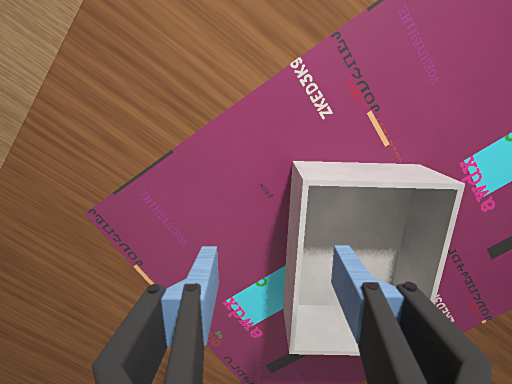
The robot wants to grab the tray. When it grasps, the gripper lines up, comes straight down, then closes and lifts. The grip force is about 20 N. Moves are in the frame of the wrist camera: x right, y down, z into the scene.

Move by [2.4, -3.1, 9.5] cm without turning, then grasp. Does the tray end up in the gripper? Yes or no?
Yes
